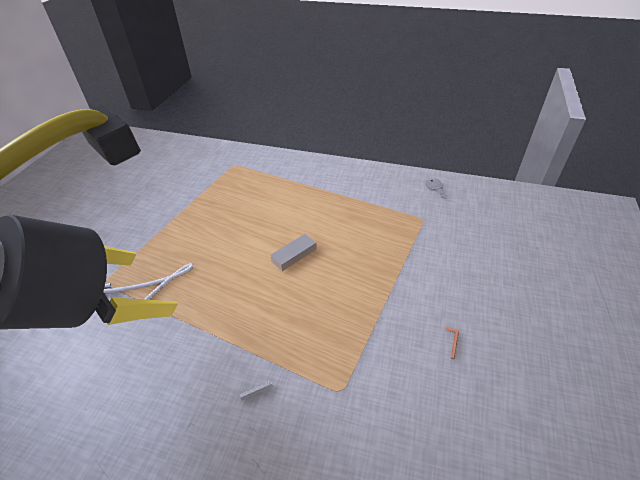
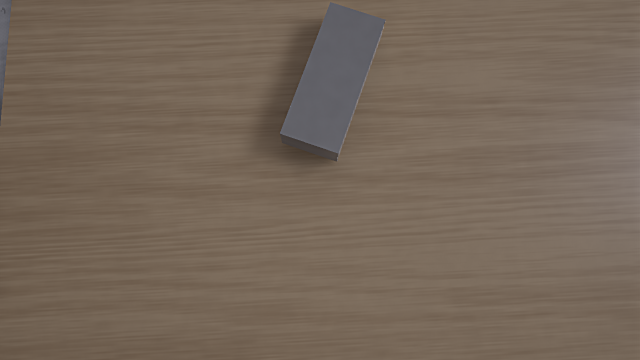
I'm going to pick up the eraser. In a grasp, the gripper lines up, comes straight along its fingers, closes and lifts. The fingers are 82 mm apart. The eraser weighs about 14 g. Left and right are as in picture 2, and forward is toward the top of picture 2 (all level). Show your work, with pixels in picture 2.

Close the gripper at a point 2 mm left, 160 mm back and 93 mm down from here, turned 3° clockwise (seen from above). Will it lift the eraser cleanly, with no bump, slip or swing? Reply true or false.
Open fingertips: (350, 40) and (541, 105)
Their height above the table: 1 mm
Way in: a finger hits the eraser at (358, 12).
Answer: false
